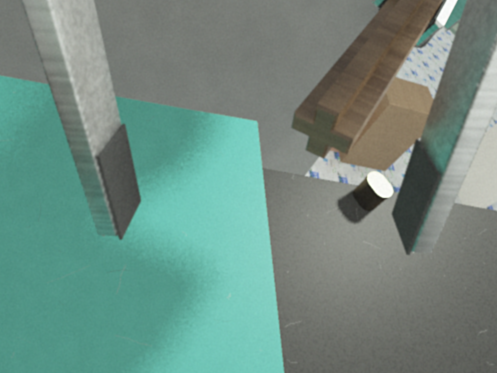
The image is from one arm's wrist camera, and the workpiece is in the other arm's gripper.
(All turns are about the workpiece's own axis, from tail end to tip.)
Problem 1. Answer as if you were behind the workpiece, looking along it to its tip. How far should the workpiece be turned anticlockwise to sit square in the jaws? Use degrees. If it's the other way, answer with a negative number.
25
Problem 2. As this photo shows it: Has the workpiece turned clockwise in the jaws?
no
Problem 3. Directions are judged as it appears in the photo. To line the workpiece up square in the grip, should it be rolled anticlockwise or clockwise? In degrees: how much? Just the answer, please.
clockwise, 25°
